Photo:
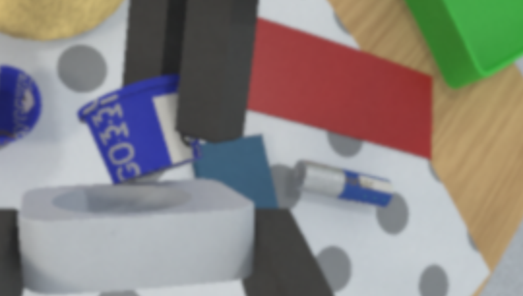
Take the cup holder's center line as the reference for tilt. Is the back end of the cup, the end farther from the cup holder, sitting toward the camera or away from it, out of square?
Away from it
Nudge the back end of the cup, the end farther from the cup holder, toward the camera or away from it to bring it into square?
Toward the camera
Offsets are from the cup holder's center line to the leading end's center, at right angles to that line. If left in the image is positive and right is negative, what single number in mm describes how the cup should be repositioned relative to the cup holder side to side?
+9.2 mm
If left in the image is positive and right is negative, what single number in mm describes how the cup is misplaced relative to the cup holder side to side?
-9.2 mm
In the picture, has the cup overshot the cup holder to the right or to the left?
It has overshot to the right.
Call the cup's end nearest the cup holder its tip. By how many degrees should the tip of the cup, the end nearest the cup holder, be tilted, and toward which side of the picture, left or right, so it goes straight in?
16° to the left
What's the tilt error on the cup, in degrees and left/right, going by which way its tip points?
16° right
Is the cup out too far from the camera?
Yes
